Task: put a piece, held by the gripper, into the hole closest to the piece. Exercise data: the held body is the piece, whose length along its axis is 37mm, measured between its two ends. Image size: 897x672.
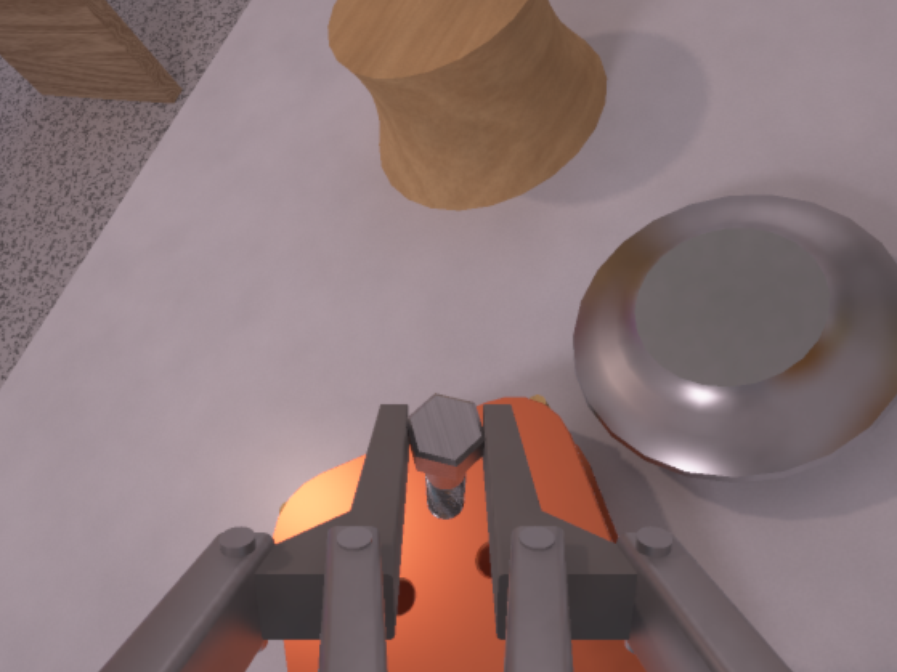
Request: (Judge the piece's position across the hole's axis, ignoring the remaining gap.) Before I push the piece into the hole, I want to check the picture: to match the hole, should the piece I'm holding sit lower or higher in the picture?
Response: lower
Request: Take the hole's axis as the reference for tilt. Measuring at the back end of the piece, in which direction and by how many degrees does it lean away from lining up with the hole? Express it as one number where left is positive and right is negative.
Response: -22°
